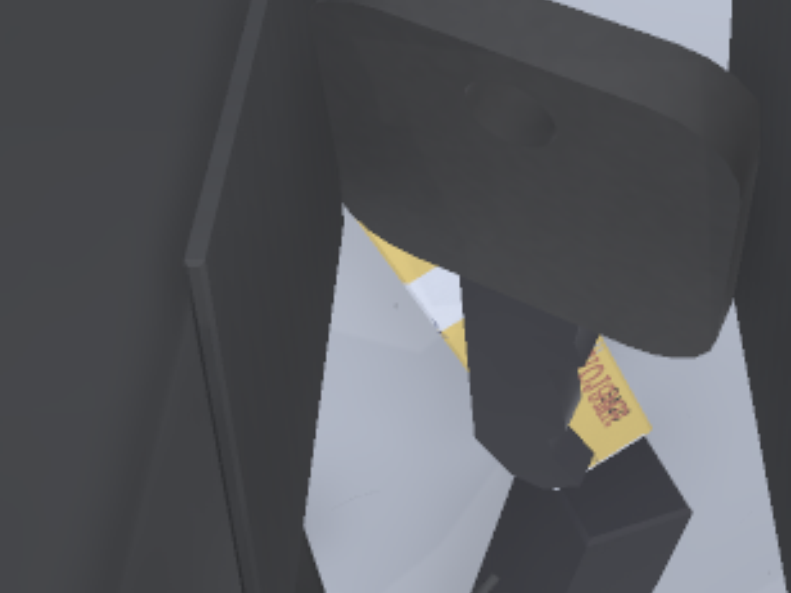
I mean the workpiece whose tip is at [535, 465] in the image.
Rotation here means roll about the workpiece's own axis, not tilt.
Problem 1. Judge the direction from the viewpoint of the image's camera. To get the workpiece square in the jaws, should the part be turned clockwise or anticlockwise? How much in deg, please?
anticlockwise, 25.7 degrees
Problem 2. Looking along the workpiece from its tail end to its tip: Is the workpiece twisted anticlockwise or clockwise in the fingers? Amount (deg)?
clockwise, 25.7 degrees
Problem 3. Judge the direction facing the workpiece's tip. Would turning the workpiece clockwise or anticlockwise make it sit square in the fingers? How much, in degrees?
clockwise, 25.7 degrees
